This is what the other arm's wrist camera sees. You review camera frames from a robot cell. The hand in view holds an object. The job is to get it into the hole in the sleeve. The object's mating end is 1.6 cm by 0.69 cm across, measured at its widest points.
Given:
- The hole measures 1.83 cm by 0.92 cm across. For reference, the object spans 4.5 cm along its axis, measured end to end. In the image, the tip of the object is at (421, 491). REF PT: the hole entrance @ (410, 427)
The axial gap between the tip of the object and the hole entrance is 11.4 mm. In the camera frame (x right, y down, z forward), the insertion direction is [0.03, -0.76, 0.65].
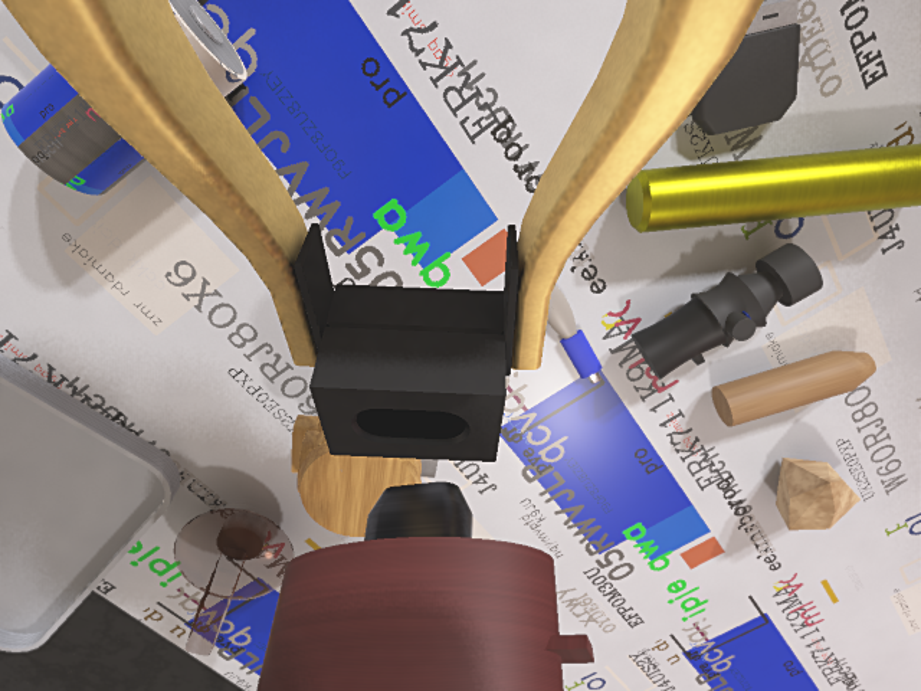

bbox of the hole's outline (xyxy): [355, 411, 464, 443]
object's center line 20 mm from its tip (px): (408, 637)
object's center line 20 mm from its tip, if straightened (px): (408, 637)
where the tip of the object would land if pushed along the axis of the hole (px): (427, 427)
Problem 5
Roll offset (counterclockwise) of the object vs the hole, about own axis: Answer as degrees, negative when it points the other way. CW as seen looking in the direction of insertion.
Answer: 17.9
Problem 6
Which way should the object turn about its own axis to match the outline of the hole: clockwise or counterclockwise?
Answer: clockwise
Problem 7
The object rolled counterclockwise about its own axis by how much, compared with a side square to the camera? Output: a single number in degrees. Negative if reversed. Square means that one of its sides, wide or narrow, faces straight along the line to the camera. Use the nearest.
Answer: 21.7
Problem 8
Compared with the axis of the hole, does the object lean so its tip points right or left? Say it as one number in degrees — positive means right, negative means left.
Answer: 0.0
